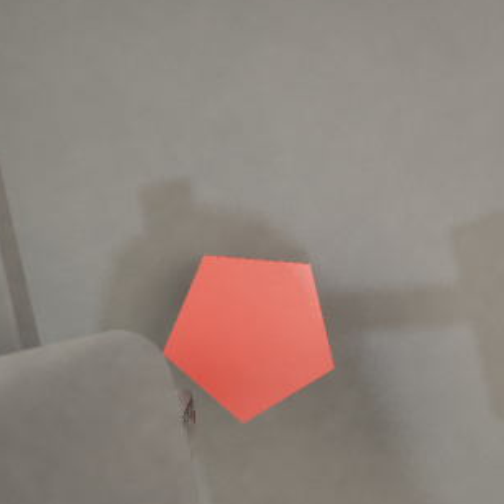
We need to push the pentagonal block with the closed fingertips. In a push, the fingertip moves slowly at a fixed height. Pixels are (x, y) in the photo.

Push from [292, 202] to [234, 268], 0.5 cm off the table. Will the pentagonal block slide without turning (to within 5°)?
No.
